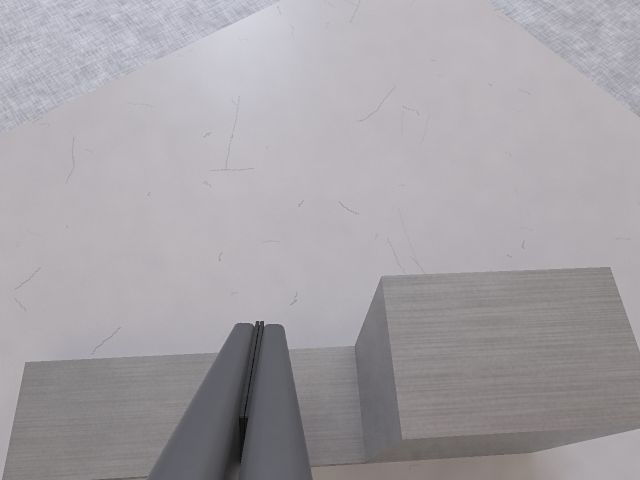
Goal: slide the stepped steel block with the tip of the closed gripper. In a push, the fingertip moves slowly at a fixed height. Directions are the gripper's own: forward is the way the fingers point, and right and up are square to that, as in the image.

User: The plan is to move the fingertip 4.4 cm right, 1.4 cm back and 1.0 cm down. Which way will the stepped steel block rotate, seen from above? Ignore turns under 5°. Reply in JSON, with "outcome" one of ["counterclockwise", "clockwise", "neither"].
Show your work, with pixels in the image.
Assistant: The push goes from (259, 343) to (436, 419).
In the image, it goes mostly right.
The center of mass is at (407, 386). Projected to the push's height, it's at (429, 363).
The push's line passes below the center of mass.
Pushing right, below the center of mass, turns it counterclockwise.
Answer: {"outcome": "counterclockwise"}

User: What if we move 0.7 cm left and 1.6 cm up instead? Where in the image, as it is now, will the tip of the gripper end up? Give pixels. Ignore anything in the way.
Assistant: (229, 286)

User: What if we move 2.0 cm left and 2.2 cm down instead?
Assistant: (185, 405)

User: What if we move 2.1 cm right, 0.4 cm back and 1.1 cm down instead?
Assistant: (341, 391)

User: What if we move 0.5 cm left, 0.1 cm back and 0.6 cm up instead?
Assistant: (241, 324)

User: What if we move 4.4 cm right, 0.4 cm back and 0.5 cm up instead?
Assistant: (437, 343)

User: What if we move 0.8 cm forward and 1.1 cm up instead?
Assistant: (262, 289)

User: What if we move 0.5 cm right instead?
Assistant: (279, 343)
